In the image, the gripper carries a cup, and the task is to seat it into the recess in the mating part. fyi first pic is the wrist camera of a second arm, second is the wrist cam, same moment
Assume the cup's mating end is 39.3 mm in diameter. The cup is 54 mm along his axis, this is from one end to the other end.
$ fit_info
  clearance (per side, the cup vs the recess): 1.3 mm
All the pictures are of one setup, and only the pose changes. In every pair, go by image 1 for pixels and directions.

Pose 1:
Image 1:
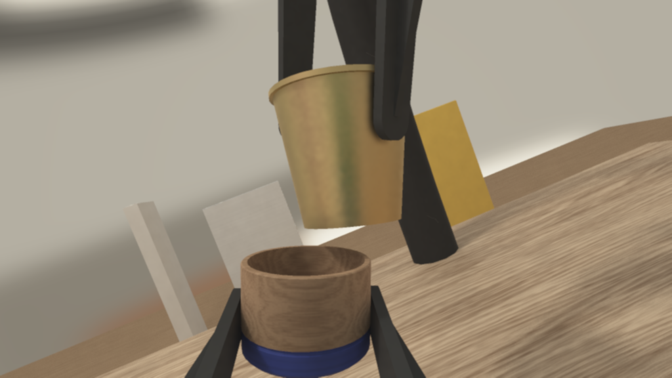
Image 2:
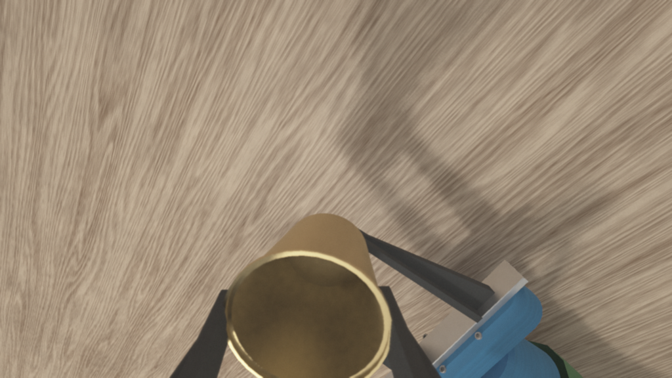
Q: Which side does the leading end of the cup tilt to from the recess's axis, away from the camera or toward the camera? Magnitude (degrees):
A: toward, 4.2°

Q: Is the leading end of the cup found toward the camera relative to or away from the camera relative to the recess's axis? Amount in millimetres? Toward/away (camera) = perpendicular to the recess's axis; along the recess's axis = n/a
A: away, 16.4 mm
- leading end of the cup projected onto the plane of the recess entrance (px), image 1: (352, 248)

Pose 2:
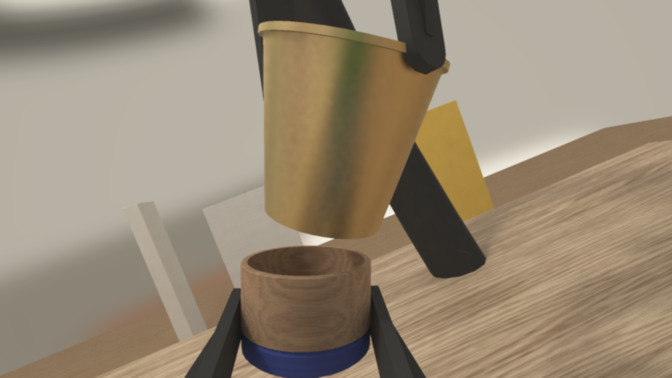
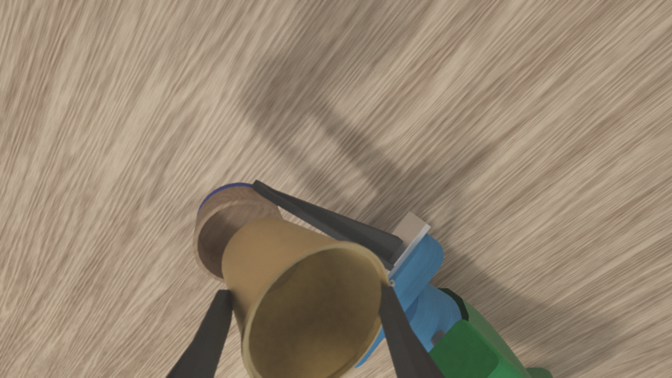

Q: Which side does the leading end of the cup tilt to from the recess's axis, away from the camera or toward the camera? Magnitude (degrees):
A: away, 11.9°

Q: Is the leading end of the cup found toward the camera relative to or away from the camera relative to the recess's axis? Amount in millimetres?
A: toward, 7.0 mm
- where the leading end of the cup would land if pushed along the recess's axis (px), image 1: (322, 263)

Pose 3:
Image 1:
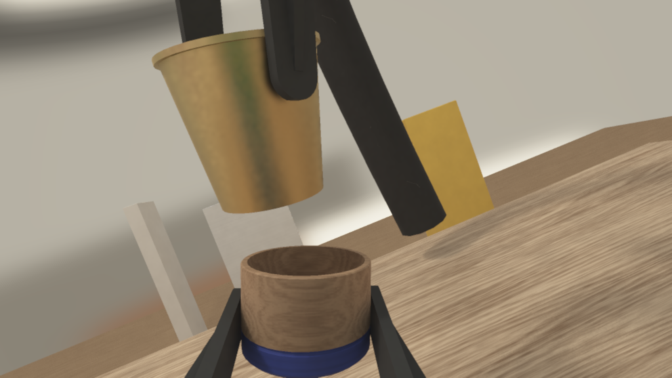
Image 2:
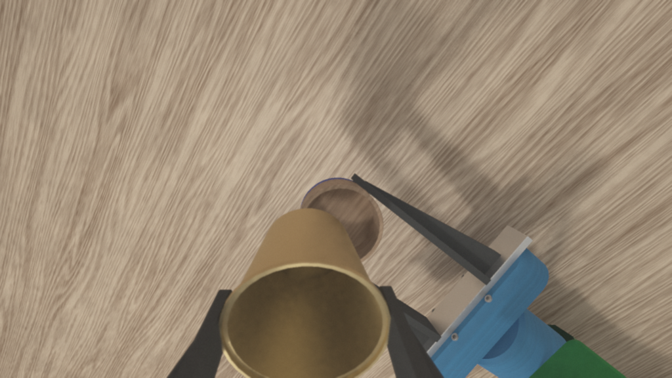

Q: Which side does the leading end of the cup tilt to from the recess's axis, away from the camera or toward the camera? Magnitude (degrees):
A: away, 9.3°

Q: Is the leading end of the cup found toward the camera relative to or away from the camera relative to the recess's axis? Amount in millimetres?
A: away, 12.6 mm
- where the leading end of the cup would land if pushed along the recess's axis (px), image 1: (273, 251)

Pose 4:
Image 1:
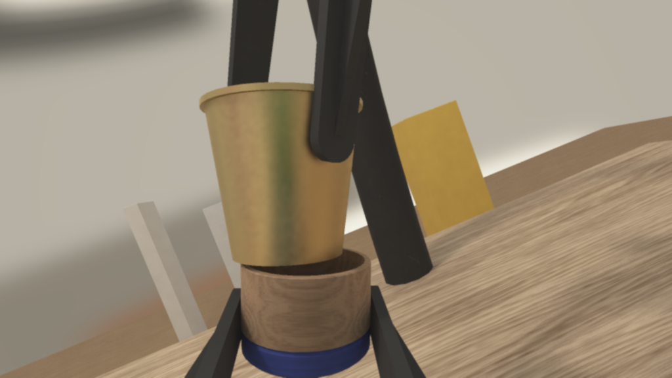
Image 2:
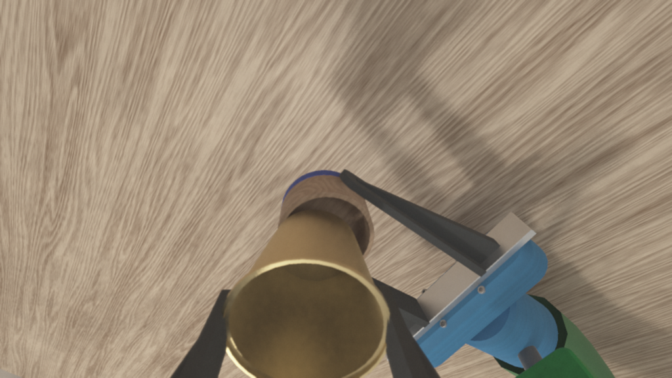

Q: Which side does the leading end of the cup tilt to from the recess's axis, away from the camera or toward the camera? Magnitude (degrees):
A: toward, 3.2°

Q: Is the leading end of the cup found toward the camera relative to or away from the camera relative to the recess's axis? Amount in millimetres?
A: away, 1.7 mm
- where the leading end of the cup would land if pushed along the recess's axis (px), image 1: (288, 257)
